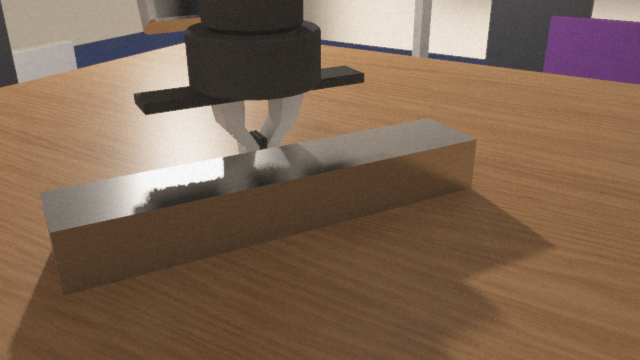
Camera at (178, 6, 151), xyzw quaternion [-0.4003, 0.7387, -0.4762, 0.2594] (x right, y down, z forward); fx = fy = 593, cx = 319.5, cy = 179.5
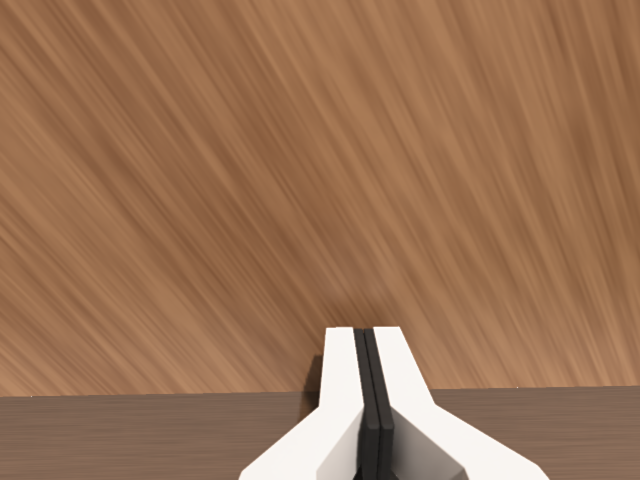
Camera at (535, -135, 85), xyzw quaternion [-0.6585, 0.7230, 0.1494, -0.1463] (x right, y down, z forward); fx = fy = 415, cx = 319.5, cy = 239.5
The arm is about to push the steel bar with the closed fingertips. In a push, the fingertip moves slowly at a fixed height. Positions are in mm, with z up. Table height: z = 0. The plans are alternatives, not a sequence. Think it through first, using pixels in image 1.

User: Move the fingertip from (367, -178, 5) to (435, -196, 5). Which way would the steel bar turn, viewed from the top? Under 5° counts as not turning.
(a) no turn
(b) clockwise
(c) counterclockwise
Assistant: Center of mass: (281, 189)
Path: (422, 232) to (368, 177)
Looking along the push, its line passes 59 mm right of the center of mass.
Pushing on the right turns it counterclockwise.
Answer: c

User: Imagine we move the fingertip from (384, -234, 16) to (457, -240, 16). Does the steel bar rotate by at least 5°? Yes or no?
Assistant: Center of mass: (281, 189)
Path: (479, 177) to (402, 137)
Looking along the push, its line passes 104 mm right of the center of mass.
Pushing on the right turns it counterclockwise.
Answer: Yes

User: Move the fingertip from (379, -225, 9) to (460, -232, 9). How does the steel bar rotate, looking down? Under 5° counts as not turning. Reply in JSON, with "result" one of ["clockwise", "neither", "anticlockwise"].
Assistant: Center of mass: (281, 189)
Path: (472, 195) to (388, 148)
Looking along the push, its line passes 96 mm right of the center of mass.
Pushing on the right turns it counterclockwise.
Answer: {"result": "anticlockwise"}
